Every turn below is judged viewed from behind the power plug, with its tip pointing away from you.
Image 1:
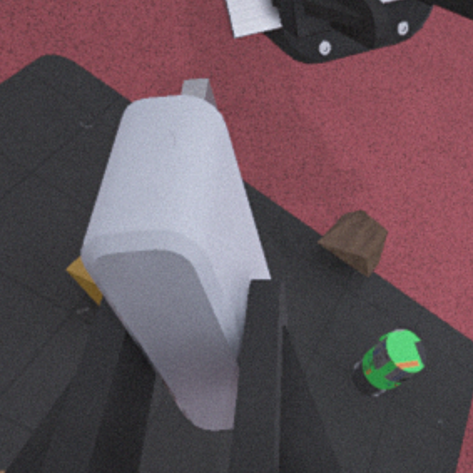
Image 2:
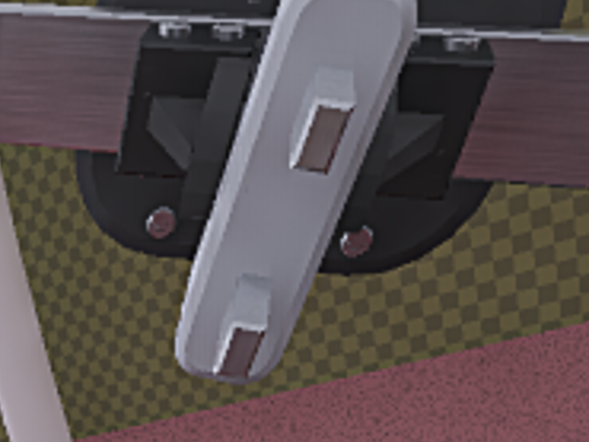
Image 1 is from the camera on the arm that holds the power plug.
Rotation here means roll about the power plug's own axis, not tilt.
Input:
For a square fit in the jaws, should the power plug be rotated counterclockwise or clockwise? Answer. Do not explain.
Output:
clockwise
